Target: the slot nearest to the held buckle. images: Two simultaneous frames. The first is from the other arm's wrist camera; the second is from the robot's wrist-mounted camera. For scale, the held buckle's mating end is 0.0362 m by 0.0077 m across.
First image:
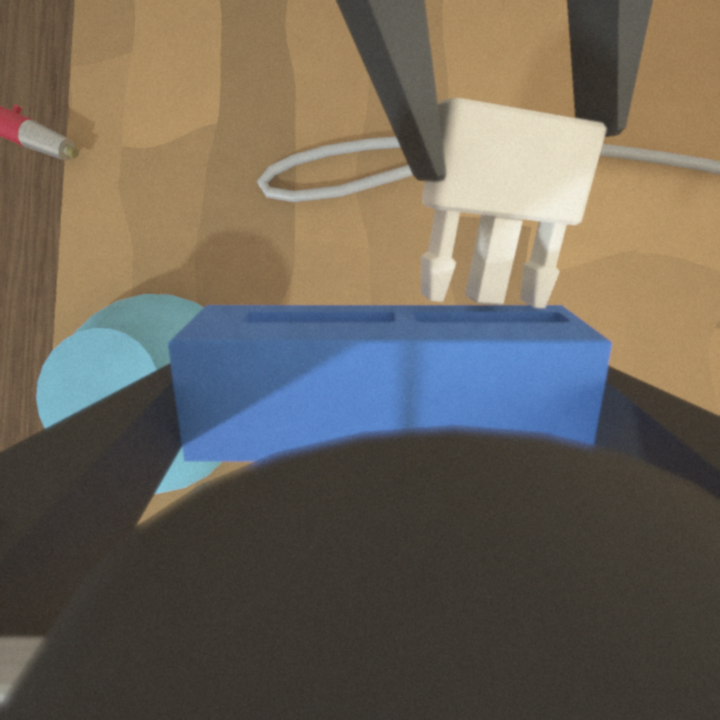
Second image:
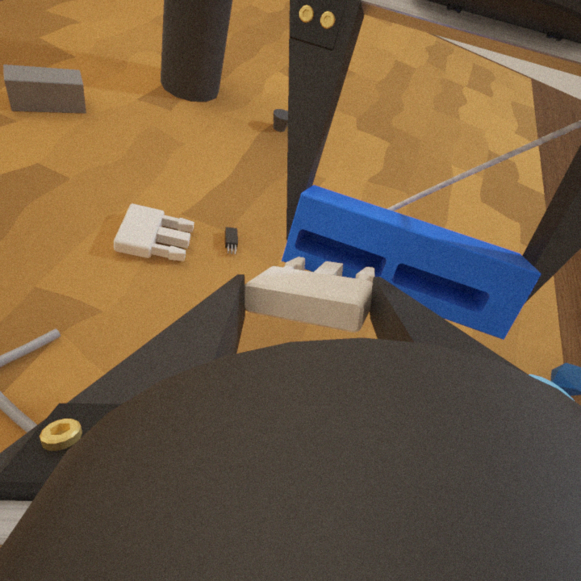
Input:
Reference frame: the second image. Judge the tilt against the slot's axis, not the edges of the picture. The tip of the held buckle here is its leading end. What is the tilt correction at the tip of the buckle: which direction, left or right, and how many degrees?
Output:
Left, 7°
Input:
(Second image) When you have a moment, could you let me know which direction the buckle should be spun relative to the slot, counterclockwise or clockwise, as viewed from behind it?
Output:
Clockwise
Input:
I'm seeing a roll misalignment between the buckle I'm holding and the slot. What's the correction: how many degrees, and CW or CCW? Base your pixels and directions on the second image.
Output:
14° CW
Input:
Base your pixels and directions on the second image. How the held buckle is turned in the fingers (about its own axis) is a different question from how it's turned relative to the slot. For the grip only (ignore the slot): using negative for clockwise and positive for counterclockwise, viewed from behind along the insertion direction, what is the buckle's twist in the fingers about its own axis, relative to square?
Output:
-2°
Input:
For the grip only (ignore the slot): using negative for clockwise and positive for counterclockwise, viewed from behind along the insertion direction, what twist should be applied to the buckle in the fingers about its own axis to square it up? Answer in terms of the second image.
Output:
2°
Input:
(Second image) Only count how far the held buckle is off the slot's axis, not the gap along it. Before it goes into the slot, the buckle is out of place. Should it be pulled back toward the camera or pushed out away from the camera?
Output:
Pulled back
